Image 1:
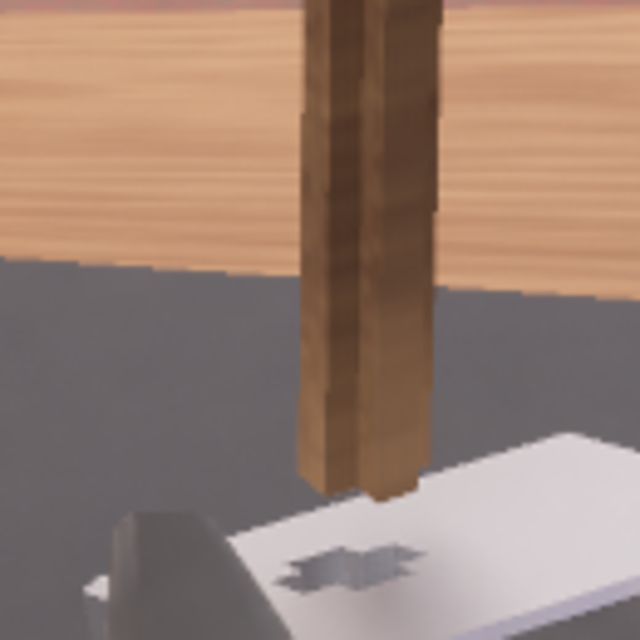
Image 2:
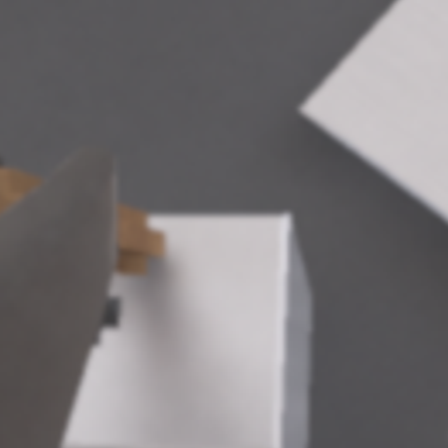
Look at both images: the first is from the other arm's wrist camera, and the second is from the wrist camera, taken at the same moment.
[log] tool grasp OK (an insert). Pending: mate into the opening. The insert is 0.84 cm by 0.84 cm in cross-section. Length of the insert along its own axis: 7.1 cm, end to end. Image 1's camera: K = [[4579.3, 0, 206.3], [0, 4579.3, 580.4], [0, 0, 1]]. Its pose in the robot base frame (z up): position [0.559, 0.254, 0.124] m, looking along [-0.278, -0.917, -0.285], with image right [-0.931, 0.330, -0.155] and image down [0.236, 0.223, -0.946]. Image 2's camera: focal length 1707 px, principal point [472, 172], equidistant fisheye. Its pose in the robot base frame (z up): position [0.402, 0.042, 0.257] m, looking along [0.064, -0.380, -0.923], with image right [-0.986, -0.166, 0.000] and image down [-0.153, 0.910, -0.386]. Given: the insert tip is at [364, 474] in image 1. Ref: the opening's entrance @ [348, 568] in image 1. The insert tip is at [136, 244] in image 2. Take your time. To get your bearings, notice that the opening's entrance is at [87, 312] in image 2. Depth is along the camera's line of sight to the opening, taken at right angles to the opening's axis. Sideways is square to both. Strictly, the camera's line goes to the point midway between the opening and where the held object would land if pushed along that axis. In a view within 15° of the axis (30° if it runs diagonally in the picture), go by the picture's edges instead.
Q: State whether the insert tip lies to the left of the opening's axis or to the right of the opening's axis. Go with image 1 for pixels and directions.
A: Right

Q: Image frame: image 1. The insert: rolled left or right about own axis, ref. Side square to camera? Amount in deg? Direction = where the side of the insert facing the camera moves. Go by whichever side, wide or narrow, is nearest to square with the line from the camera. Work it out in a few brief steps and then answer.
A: Across its tip, its midline runs from [316, 488] to [411, 459]
Square to the camera, that would run from [308, 473] to [419, 475]
So it's rolled about 33° right
=> Right, 33°

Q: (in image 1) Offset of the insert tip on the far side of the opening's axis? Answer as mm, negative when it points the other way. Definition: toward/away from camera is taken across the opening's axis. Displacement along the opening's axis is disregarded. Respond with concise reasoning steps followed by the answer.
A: Image 1: tip at [364, 474], opening at [348, 568]
Image 2: tip at [136, 244], opening at [87, 312]
Let g be the gap along the axis, d the offset away from image 1's camera, and s the offset to the right in image 1
s ≈ 2.0 mm
In image 1 it looks 6.2 mm out along the axis: 0.96 g + 0.29 d = 6.2
In image 2 it looks 10.8 mm across the axis (right is positive): 0.91 d + 0.42 s = 10.8
Solving: g = 3.2 mm, d = 10.9 mm
=> 10.9

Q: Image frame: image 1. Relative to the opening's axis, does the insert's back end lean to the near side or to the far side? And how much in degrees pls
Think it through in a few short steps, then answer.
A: If it were straight, the insert would be seen about 74° from end-on
It's seen about 59° from end-on
Its back end leans 74 - 59 = 15° to the near side, so its tip points to the far side
=> Near side, 15°
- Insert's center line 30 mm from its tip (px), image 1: [371, 75]
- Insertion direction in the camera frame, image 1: [0.15, 0.95, 0.29]
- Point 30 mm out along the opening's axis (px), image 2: [35, 234]
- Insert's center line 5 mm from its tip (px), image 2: [129, 243]
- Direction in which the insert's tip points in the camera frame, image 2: [0.00, 0.09, 1.00]
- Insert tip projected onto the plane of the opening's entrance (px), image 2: [140, 252]
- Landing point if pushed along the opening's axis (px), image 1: [370, 518]

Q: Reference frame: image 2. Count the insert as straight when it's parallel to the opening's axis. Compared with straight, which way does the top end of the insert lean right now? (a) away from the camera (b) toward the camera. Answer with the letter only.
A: b

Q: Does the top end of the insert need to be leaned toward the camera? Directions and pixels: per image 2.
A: No
